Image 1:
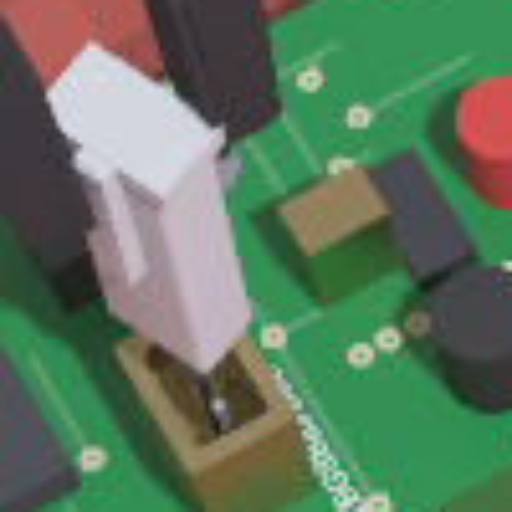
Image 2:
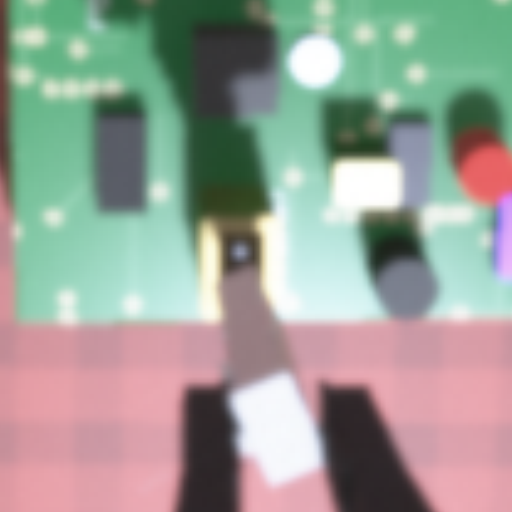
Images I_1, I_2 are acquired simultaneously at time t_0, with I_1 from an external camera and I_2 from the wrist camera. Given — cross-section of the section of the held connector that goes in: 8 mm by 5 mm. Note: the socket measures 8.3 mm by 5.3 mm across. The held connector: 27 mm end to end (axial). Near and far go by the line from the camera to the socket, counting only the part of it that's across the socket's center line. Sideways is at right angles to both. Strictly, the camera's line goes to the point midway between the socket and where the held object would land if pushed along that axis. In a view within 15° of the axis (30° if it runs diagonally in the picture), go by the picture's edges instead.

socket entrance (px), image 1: [205, 381]
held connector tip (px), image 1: [180, 314]
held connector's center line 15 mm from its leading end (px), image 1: [152, 211]
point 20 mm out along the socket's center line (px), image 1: [154, 245]
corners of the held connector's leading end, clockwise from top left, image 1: [155, 252], [255, 318], [206, 377], [106, 310]
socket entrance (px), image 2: [241, 268]
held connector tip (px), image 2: [248, 305]
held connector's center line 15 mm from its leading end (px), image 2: [264, 369]
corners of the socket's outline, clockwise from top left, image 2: [216, 231], [266, 230], [265, 304], [215, 305]
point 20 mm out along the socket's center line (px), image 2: [255, 340]
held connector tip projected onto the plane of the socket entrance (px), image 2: [241, 269]
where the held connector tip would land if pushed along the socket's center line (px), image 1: [206, 382]
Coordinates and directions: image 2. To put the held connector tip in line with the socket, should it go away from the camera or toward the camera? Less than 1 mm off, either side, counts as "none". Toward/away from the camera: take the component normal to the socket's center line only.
none
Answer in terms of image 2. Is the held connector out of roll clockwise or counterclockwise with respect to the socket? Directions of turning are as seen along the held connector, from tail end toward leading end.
counterclockwise
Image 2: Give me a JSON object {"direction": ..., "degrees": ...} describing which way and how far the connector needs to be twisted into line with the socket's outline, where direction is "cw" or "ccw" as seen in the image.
{"direction": "cw", "degrees": 23.9}
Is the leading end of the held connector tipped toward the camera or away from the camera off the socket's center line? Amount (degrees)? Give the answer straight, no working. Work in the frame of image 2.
2.7° toward
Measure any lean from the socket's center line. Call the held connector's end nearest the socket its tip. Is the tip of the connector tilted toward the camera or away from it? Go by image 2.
toward
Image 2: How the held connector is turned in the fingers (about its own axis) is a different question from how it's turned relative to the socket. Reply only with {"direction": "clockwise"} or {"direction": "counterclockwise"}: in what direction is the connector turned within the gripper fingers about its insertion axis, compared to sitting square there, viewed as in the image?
{"direction": "counterclockwise"}
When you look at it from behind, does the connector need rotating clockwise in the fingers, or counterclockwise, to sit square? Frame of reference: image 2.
clockwise
